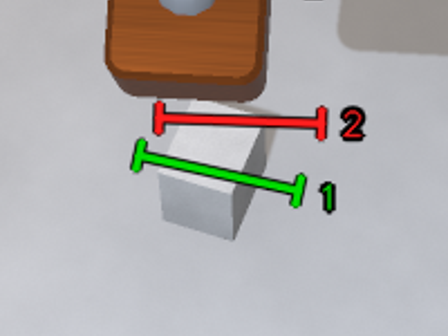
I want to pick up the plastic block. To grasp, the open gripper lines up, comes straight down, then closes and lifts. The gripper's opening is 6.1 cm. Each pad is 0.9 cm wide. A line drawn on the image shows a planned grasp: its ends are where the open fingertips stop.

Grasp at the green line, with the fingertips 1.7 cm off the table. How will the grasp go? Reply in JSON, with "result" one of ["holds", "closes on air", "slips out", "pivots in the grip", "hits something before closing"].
{"result": "holds"}
